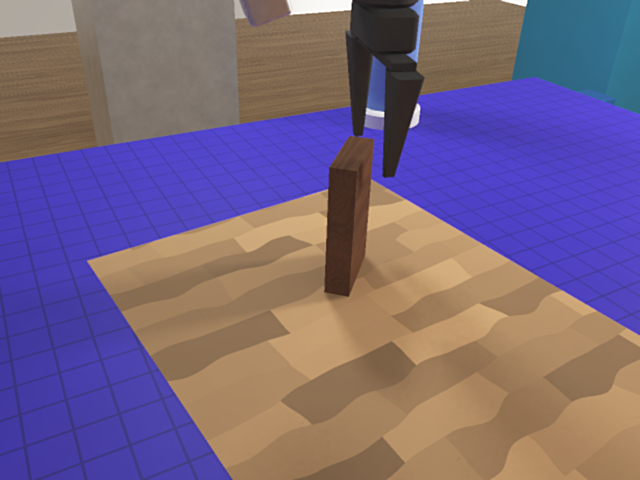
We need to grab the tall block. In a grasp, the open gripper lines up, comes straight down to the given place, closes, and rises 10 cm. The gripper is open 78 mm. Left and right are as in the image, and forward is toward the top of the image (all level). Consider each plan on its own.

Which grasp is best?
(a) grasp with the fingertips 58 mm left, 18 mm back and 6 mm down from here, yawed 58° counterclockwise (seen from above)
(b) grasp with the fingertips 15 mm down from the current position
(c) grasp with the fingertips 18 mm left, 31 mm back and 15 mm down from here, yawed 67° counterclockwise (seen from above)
(c)

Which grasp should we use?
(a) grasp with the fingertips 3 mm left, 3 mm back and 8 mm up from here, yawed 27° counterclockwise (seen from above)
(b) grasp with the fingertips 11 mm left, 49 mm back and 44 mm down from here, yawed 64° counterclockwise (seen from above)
(b)

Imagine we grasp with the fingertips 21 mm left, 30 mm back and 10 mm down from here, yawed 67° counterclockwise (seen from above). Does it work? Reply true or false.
true

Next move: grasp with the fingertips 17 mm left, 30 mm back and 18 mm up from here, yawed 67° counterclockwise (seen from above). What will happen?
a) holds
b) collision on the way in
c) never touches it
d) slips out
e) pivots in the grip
c

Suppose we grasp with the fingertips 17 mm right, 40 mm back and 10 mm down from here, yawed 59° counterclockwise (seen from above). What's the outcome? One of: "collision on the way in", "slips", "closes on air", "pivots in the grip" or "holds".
collision on the way in

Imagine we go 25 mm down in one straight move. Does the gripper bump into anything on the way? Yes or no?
No

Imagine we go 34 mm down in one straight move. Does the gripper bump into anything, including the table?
No

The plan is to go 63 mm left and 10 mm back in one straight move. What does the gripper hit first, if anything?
The tall block

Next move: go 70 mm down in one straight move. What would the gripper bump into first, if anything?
The tall block

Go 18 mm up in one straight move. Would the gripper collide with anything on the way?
No.
